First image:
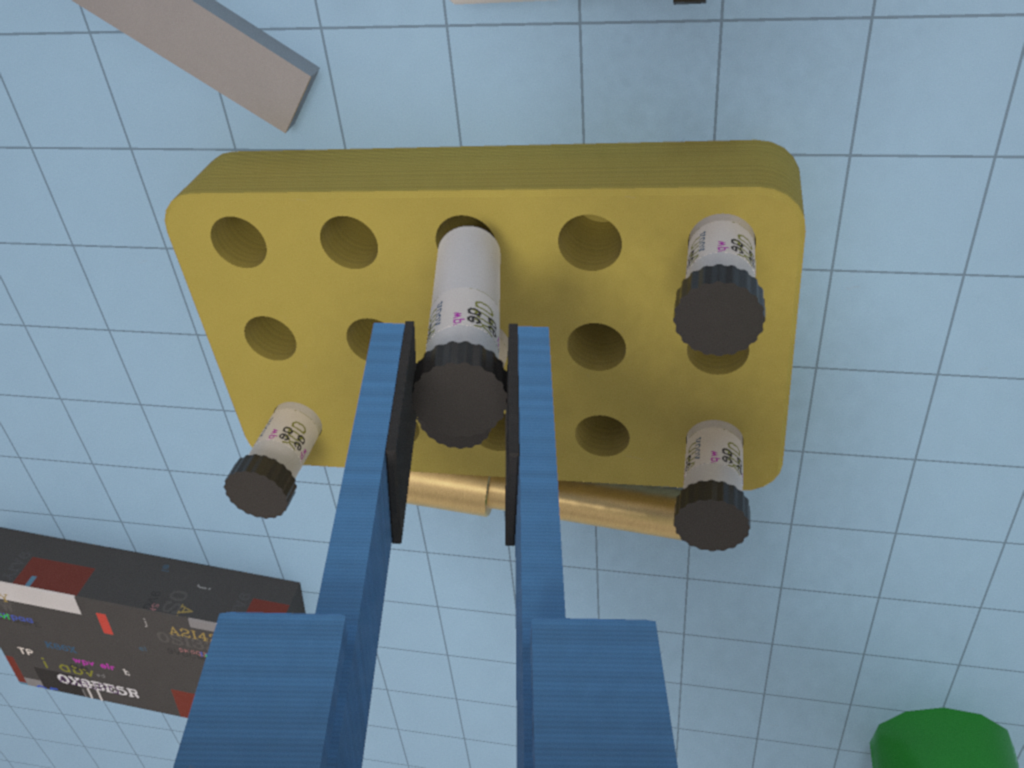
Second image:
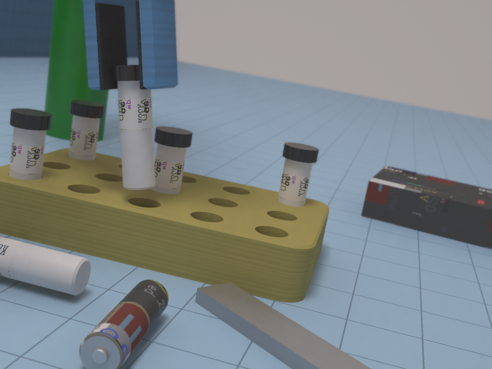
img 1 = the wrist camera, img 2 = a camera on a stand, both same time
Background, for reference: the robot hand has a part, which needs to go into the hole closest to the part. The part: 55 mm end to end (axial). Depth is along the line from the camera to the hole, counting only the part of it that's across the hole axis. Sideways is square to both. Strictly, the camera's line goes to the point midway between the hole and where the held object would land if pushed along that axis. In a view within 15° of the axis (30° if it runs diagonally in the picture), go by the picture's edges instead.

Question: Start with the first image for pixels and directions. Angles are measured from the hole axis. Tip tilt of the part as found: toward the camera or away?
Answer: As found, the tip is tilted 5° away from the camera.
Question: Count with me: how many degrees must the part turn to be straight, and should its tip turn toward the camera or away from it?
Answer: 5 degrees, toward the camera.
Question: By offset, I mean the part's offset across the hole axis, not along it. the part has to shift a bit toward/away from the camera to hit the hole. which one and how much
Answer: away, 2.9 mm
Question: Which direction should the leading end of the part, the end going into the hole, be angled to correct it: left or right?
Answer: right
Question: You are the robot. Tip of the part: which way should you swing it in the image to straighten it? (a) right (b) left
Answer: a
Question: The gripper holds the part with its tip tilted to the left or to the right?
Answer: The tip is tilted to the left.
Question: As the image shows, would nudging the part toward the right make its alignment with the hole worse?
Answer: Yes
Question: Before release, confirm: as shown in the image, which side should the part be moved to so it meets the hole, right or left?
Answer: Left
